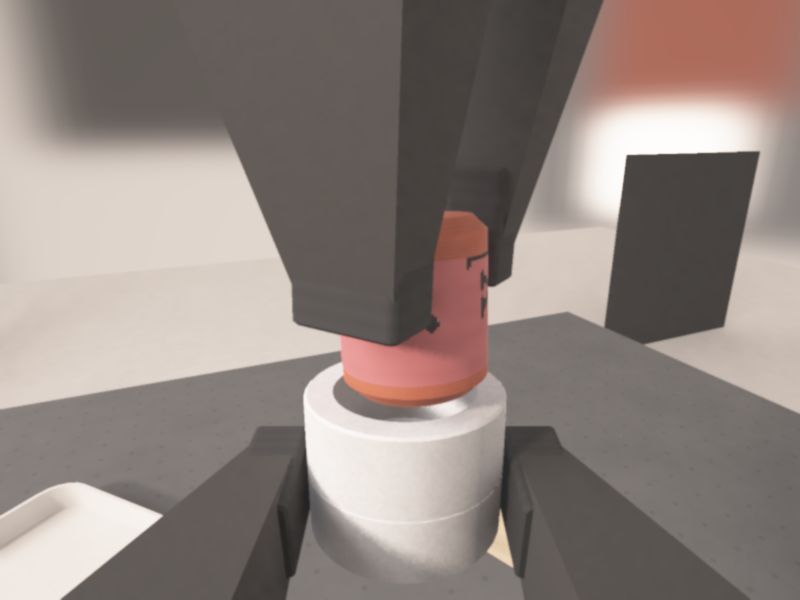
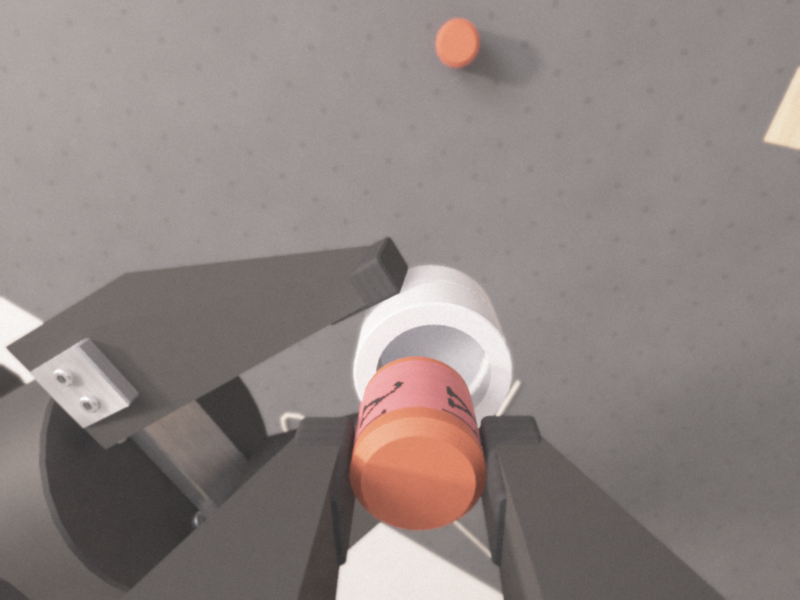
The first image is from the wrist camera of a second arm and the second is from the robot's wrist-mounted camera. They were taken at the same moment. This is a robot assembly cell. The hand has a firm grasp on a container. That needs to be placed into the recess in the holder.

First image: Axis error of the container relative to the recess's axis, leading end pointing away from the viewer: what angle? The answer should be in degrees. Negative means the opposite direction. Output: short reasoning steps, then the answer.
If it were straight, the container would be seen about 66° from end-on
It's seen about 67° from end-on
Its rear end leans 67 - 66 = 1° away from the viewer, so its leading end points toward the viewer
=> -1
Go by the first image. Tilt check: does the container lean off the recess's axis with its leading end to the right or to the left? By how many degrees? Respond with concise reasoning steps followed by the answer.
Leading end at (415, 381)
10 mm back along its center line: (413, 319)
If it were straight, that would be at (416, 319)
The difference has a component of 2.8 px to the left
At about 6.67 px/mm, that's 2.8 / 6.67 = 0.4 mm
Its rear end leans asin(0.4 / 10) = 2° that way, so its leading end points to the right
=> Right, 2°
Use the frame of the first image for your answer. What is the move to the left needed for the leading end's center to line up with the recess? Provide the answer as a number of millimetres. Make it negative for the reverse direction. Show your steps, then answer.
Leading end at (415, 381), recess at (405, 387)
Gap along the axis ≈ 3.2 mm
Pushed straight in, it lands at (415, 400)
Its miss has a component of 10.5 px to the right
Scale that way ≈ 6.2 px/mm
Offset = 10.5 / 6.2 = 1.7 mm
=> 1.7
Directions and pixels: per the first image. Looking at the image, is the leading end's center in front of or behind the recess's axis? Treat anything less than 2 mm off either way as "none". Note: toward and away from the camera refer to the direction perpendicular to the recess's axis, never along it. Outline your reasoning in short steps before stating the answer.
The first image: leading end at (415, 381), recess at (405, 387)
The second image: leading end at (416, 400), recess at (433, 376)
Let g be the gap along the axis, d the offset away from the first image's camera, and s the offset to the right in the first image
s ≈ 1.7 mm
In the first image it looks 0.9 mm out along the axis: 0.91 g + 0.42 d = 0.9
In the second image it looks -3.7 mm across the axis (right is positive): 0.91 d + 0.42 s = -3.7
Solving: g = 3.2 mm, d = -4.9 mm
=> In front
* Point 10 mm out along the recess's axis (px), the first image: (405, 329)
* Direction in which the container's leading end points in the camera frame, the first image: [0.04, 0.97, 0.24]
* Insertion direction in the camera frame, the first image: [0.00, 0.97, 0.26]
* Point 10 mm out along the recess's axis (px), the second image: (435, 403)
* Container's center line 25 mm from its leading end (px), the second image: (418, 483)
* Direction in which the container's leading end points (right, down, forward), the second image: [0.01, -0.34, 0.94]
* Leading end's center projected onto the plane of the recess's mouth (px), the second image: (416, 392)
